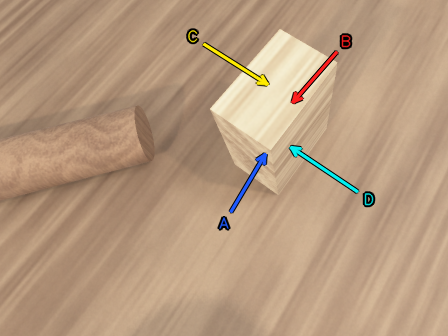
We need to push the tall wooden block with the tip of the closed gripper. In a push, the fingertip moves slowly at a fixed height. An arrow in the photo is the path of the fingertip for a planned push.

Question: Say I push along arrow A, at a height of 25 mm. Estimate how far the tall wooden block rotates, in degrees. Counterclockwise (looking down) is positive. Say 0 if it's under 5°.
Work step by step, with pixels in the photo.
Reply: The push goes from (231, 211) to (264, 154).
In the photo, it goes mostly up.
The center of mass is at (279, 120). Projected to the push's height, it's at (279, 129).
The push's line passes through the center of mass.
Pushing up, through the center of mass, slides it with almost no turn.
Answer: 0
